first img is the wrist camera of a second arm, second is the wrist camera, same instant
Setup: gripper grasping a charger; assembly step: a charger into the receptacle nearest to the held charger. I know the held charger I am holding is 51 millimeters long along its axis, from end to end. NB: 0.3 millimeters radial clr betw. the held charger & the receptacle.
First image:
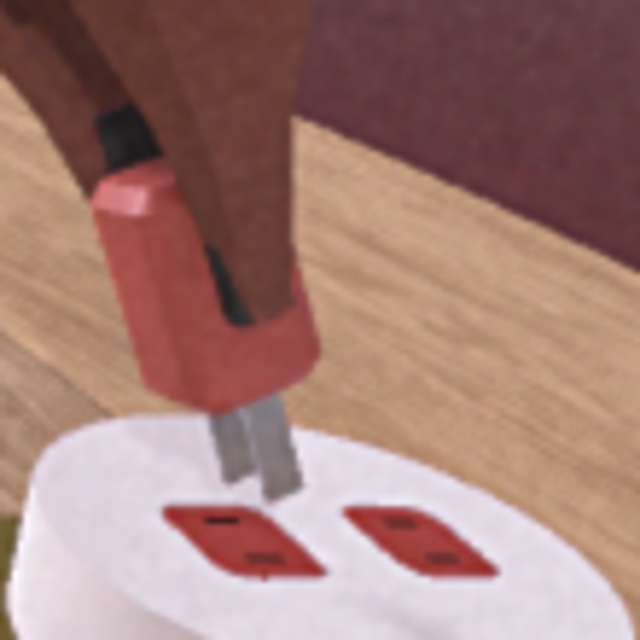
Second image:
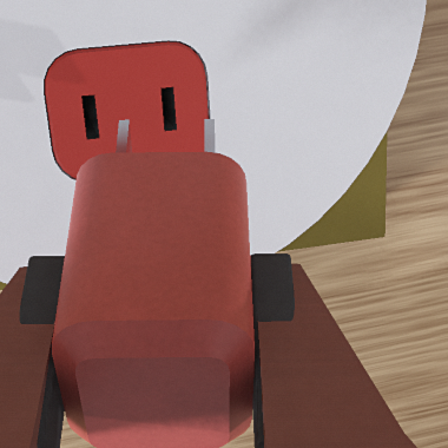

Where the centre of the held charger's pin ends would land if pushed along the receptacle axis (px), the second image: [155, 122]
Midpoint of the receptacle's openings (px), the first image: [243, 540]
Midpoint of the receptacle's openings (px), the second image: [130, 113]

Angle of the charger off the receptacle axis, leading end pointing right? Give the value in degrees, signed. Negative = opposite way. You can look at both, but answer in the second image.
12

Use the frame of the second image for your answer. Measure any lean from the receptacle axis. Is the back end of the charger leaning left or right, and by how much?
Left, 12°
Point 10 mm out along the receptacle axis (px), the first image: [259, 482]
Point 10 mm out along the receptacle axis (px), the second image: [139, 124]
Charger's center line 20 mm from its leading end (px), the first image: [231, 365]

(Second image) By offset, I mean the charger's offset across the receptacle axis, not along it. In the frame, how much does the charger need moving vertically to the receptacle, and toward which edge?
1.6 mm, toward the top edge

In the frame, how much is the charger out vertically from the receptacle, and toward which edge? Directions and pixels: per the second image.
1.6 mm, toward the bottom edge

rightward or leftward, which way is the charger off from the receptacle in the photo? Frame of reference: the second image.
rightward

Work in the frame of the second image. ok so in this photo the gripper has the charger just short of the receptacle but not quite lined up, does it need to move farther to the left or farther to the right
farther to the left
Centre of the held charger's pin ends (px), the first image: [264, 487]
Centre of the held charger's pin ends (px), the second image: [168, 135]
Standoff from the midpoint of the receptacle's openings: 11.1 mm
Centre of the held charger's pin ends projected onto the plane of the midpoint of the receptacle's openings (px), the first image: [246, 552]
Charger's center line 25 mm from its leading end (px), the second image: [162, 248]

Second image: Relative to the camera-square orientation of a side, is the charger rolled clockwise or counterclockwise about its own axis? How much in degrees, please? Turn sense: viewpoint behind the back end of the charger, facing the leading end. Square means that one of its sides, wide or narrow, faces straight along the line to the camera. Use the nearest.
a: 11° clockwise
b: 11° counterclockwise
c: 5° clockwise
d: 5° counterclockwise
d

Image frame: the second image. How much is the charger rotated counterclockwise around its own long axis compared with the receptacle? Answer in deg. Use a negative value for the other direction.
0

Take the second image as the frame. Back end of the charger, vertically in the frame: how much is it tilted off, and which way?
24°, down

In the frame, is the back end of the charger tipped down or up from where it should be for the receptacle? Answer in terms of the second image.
down

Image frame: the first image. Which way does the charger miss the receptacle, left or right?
right

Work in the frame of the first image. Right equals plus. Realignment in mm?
-0.9 mm

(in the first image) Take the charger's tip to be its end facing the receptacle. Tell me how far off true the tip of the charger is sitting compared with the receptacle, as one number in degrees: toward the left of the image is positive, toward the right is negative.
-27°

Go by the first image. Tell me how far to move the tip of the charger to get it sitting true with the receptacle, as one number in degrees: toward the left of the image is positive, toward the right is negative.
27°
